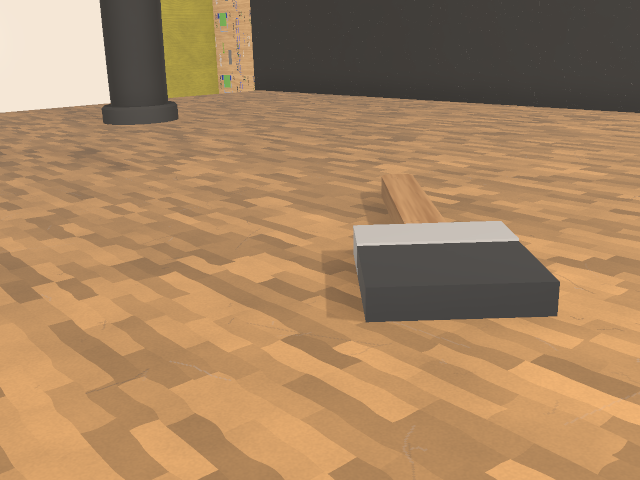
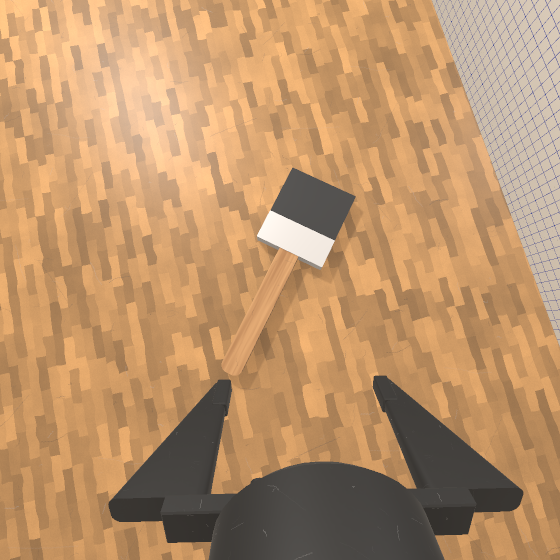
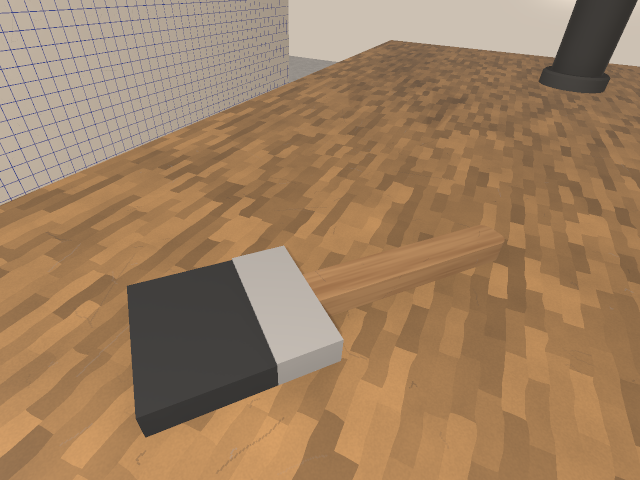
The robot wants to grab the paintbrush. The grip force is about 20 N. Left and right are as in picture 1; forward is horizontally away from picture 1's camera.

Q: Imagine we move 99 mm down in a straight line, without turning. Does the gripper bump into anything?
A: No
